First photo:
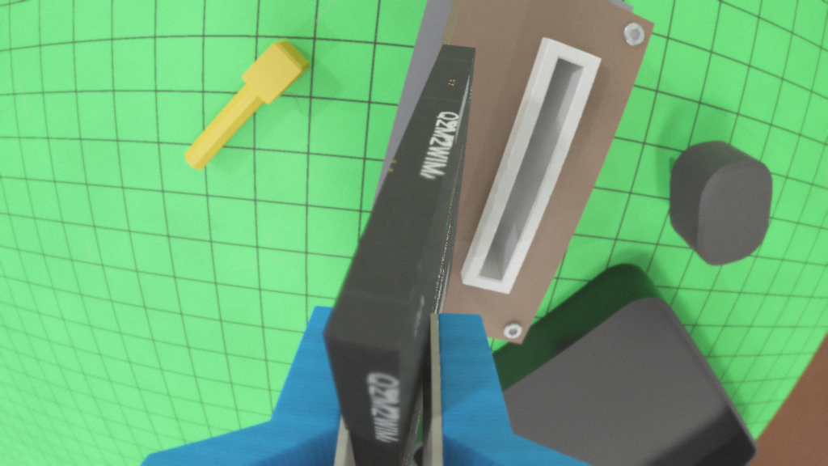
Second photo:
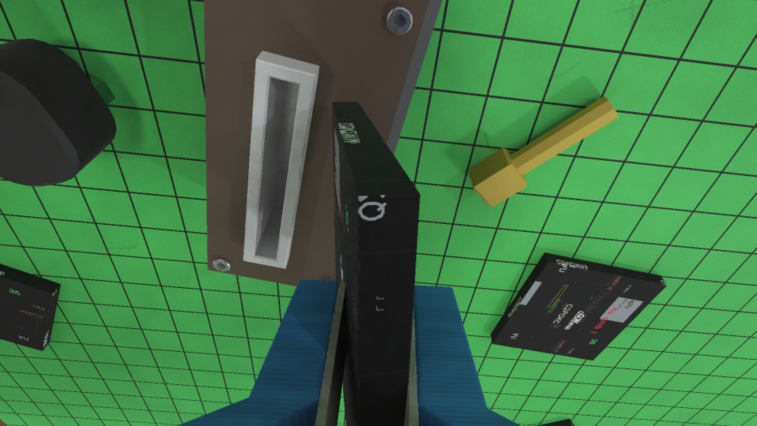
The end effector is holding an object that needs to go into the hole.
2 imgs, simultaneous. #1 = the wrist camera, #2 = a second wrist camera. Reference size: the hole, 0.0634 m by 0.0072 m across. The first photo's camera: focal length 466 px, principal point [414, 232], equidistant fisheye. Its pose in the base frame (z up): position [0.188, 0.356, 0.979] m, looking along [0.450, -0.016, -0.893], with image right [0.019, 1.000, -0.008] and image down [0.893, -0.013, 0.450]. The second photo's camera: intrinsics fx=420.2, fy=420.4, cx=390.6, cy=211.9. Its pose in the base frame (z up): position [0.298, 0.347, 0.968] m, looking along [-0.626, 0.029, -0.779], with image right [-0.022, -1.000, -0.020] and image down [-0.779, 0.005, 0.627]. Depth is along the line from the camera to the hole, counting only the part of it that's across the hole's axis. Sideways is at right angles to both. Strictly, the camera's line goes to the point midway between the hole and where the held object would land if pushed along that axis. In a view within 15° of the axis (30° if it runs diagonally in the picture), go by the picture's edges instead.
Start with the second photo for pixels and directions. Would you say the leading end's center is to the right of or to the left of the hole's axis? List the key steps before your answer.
Leading end at [346, 216], hole at [273, 183]
Gap along the axis ≈ 9.4 mm
Pushed straight in, it lands at [349, 196]
Its miss has a component of 76.7 px to the right
Scale that way ≈ 3.47 px/mm
Offset = 76.7 / 3.47 = 22.1 mm
=> right
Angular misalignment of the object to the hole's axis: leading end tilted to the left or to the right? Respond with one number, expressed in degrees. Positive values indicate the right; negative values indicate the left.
-5
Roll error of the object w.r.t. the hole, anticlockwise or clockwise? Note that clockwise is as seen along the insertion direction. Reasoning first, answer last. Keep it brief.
Across its leading end, its midline runs from [334, 217] to [357, 216]
Matched to the hole, that would run from [334, 214] to [357, 218]
So it's rolled about 12° anticlockwise
=> anticlockwise
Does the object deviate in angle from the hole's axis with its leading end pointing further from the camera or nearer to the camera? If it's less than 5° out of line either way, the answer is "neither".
further
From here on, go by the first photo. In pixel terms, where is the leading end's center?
[448, 173]
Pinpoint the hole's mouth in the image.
[530, 178]
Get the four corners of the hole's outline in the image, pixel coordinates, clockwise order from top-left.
[558, 57], [584, 67], [502, 282], [478, 276]
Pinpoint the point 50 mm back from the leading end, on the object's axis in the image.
[403, 358]
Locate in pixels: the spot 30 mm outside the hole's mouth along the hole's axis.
[562, 230]
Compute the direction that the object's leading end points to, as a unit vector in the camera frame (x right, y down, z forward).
[0.20, -0.67, 0.72]
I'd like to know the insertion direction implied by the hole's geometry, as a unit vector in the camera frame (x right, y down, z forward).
[0.01, -0.45, 0.89]
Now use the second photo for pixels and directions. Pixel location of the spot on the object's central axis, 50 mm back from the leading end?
[366, 331]
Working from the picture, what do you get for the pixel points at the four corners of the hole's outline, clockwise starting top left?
[269, 77], [299, 85], [275, 260], [254, 256]
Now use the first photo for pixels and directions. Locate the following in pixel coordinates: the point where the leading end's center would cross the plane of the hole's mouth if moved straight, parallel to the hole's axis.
[446, 161]
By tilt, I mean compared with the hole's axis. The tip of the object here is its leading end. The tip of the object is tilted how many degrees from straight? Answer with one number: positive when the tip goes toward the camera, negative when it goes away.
+10°
